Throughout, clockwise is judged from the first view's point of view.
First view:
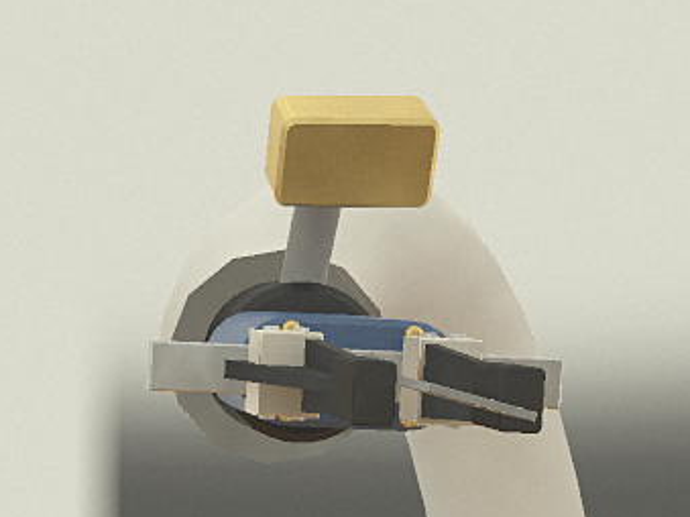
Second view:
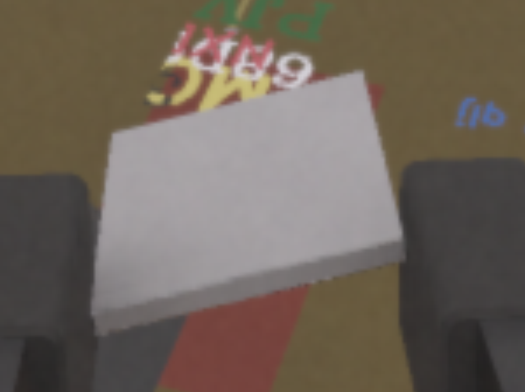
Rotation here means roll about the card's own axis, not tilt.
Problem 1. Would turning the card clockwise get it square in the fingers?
No
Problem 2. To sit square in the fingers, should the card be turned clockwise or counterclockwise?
Counterclockwise
